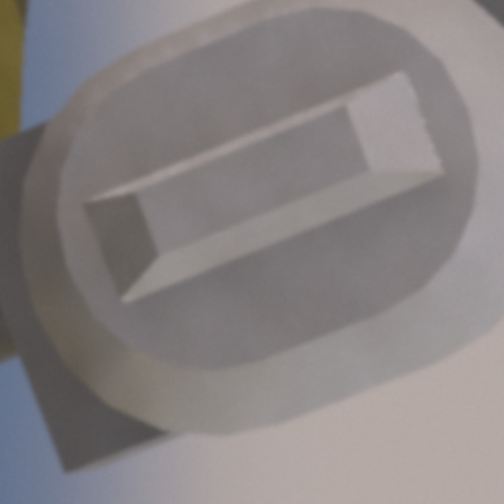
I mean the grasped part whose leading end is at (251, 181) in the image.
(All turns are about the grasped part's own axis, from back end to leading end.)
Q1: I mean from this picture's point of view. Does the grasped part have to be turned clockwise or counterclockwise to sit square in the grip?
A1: clockwise
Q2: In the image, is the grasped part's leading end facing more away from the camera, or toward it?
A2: toward
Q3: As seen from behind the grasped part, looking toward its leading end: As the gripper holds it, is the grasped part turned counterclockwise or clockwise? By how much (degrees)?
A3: clockwise, 16°
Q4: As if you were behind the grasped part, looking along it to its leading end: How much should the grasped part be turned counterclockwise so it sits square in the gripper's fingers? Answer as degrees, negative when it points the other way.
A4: 16
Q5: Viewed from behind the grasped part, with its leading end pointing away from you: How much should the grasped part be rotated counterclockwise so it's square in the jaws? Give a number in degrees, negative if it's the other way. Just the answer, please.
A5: 16
